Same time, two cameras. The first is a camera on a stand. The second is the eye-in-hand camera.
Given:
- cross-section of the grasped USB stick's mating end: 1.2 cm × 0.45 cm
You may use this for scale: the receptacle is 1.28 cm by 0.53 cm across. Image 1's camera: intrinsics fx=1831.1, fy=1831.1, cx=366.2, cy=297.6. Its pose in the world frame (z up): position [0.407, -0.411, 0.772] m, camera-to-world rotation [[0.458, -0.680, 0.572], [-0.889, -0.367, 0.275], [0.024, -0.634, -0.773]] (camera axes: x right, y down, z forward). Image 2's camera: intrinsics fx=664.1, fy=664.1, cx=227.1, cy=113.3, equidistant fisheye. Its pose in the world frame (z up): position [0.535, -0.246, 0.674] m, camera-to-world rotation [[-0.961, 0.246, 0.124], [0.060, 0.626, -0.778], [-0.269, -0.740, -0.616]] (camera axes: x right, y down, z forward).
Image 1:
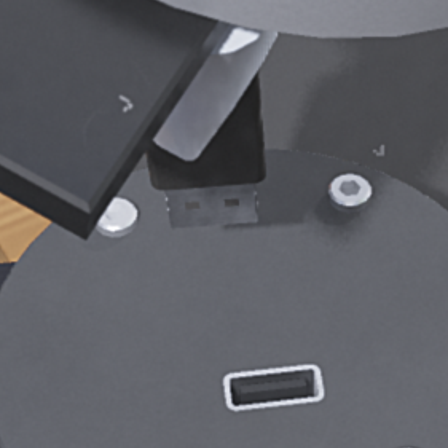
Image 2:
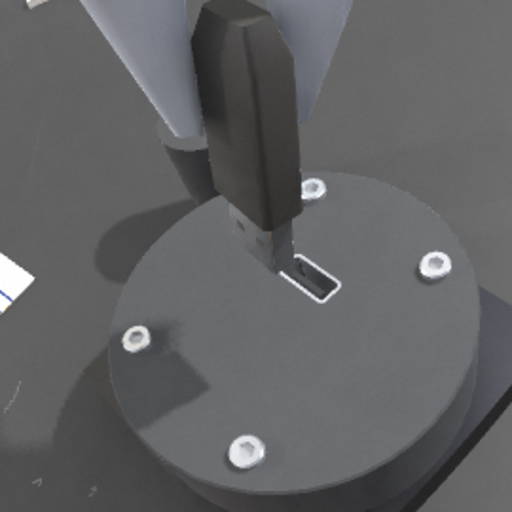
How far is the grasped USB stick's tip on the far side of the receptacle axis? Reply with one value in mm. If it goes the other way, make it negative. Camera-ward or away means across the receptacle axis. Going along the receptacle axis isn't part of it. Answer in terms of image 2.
-10.8
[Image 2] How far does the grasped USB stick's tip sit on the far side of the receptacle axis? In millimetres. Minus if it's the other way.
-10.8
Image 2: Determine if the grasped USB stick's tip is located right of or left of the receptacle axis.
left
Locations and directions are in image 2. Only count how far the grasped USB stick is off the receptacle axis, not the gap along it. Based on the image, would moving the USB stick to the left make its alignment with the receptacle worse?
Yes
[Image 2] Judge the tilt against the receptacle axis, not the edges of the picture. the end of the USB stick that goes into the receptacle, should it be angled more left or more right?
right
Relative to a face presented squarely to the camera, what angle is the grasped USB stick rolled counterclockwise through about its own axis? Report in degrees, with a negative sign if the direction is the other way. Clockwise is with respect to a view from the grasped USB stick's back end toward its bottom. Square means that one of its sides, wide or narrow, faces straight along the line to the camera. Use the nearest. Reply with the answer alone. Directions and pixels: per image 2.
33
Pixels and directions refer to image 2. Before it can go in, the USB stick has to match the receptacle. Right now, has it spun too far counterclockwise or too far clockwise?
clockwise
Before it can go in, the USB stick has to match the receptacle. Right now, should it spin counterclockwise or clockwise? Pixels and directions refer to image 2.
counterclockwise
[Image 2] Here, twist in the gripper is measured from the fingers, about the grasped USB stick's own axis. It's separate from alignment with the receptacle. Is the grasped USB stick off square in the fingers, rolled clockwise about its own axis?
no
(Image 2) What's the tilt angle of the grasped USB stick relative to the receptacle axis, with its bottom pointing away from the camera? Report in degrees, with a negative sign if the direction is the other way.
-2
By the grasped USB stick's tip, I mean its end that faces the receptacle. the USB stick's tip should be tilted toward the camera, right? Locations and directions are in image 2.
no
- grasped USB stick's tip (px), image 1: (213, 212)
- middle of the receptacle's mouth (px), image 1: (273, 387)
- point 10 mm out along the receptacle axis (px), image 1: (272, 345)
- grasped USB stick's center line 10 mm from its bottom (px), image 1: (208, 172)
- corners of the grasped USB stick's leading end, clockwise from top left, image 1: (169, 201), (256, 195), (258, 222), (170, 229)
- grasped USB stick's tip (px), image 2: (263, 250)
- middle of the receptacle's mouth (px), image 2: (309, 277)
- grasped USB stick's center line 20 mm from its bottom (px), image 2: (253, 162)
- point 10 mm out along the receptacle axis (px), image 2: (300, 250)
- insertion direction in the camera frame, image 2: [0.27, 0.74, 0.62]
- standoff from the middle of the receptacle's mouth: 27.0 mm
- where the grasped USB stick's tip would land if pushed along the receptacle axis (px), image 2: (293, 328)
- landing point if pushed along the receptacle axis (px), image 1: (221, 334)
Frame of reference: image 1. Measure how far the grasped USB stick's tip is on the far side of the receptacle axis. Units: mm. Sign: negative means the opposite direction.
10.3
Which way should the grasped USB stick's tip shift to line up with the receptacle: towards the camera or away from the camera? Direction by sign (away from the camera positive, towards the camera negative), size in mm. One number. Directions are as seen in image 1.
-10.3
